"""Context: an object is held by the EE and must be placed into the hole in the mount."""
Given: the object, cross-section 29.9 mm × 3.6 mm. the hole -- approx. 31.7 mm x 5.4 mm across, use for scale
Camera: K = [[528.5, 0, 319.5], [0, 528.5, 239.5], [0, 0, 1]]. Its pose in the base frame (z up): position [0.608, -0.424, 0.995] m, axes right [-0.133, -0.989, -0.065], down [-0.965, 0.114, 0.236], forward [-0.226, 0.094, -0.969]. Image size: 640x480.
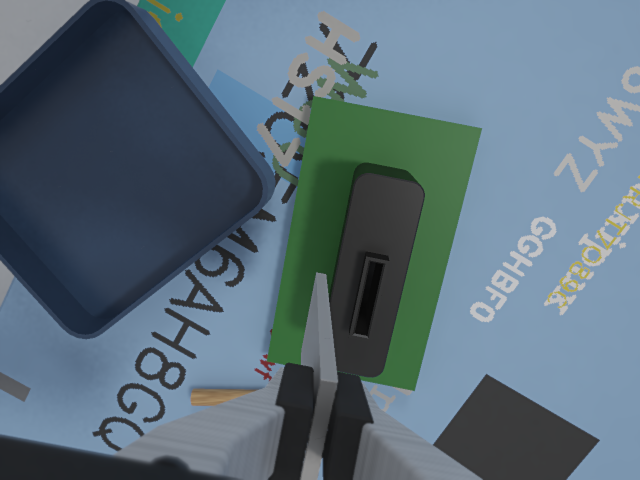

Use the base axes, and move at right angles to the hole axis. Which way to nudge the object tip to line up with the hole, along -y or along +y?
-y
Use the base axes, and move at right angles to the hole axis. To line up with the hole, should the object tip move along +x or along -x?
-x
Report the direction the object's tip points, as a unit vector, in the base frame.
[-0.02, 0.09, -1.00]
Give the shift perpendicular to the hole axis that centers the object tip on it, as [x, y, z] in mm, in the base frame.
[-7.3, -19.7, 0.0]
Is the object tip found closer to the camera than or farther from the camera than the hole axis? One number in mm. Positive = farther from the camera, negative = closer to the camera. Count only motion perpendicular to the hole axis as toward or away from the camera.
-3.5
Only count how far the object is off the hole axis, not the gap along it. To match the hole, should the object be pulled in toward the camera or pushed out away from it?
Pushed out
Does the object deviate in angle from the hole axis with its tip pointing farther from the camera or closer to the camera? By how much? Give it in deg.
2° farther
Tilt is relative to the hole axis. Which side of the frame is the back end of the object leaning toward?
Right
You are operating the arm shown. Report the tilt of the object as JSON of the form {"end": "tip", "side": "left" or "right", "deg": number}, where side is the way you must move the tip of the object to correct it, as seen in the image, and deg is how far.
{"end": "tip", "side": "right", "deg": 5}
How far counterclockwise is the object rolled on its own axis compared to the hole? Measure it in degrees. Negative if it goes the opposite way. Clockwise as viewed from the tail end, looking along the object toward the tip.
0
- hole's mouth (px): (368, 300)
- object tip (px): (313, 312)
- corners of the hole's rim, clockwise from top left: (370, 262), (383, 264), (367, 336), (354, 334)
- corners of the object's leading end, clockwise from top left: (316, 272), (326, 274), (310, 351), (301, 350)
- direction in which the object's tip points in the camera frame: [-0.02, -0.20, 0.98]
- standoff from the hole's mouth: 26.7 mm
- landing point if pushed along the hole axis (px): (318, 288)
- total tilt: 5°
